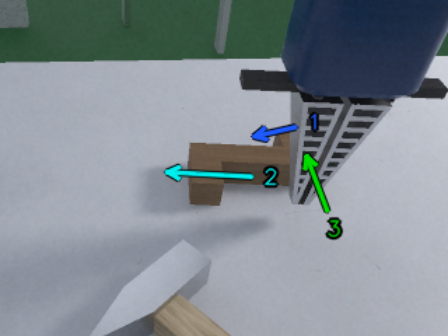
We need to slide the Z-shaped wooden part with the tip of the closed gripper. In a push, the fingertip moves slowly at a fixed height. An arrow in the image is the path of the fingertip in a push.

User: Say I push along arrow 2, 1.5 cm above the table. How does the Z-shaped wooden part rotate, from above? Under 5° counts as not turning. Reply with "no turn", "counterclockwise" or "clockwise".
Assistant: clockwise
